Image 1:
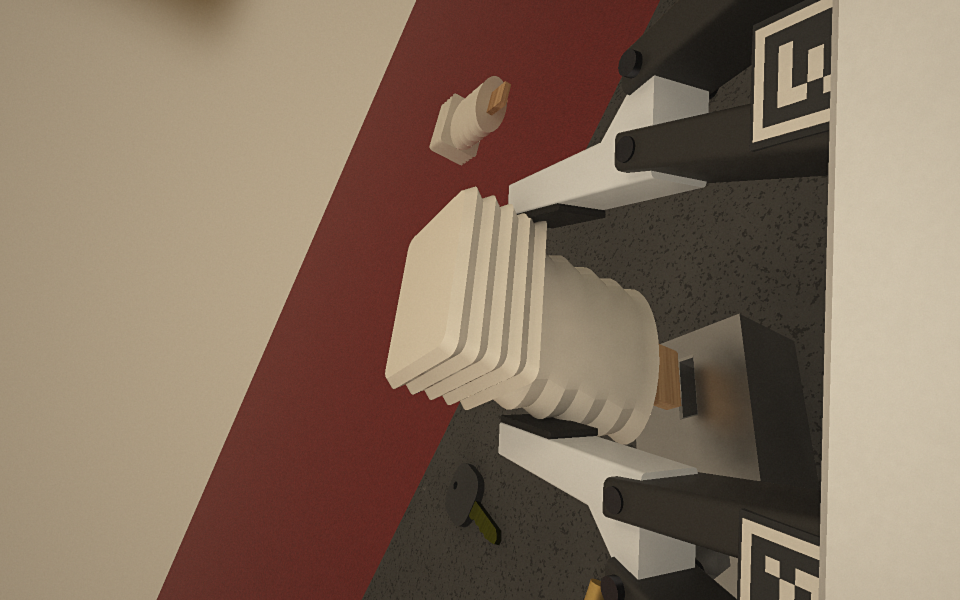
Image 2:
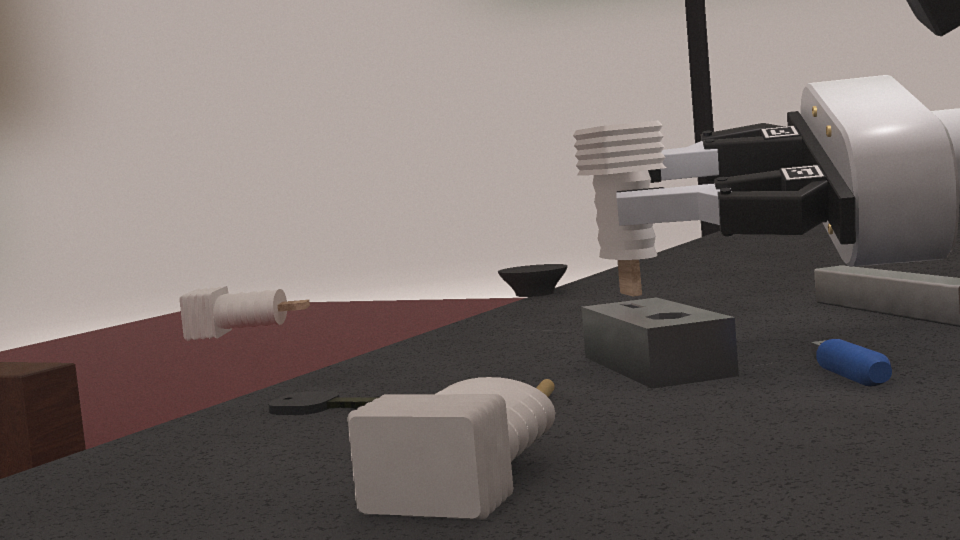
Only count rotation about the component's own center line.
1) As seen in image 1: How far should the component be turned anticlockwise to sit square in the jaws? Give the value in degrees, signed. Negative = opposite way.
-22

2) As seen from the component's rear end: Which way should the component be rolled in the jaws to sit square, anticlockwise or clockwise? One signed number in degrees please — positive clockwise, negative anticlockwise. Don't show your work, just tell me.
22

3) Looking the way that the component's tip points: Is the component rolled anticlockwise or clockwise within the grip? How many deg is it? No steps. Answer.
Anticlockwise, 22°

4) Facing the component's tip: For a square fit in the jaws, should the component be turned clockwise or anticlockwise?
Anticlockwise
